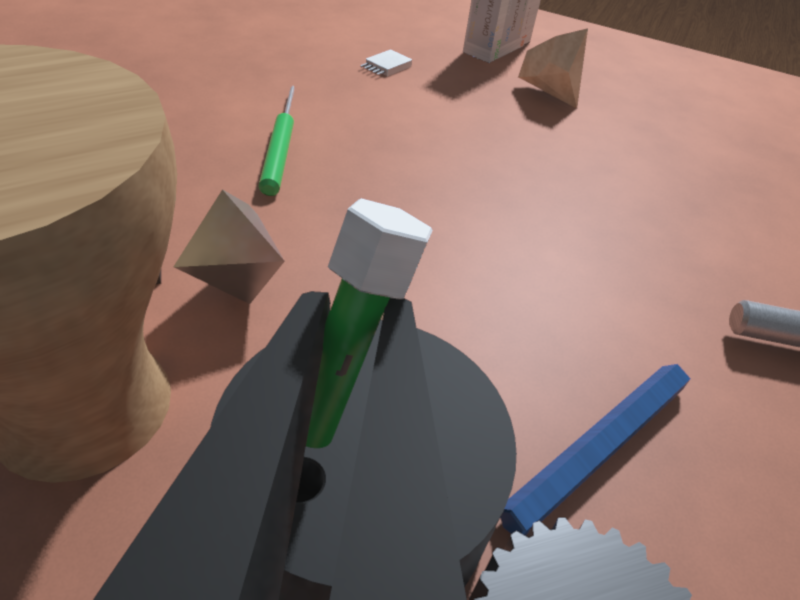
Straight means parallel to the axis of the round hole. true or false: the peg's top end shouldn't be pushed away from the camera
true

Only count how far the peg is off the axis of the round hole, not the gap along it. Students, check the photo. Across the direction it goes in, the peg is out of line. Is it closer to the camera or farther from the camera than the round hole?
Farther

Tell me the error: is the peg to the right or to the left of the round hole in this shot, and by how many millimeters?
To the right, 3 millimeters

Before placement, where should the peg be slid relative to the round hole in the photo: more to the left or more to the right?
It should be slid more to the left.

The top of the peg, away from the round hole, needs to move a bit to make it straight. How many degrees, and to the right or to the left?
18° to the left

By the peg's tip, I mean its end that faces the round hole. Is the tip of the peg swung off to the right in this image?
No.
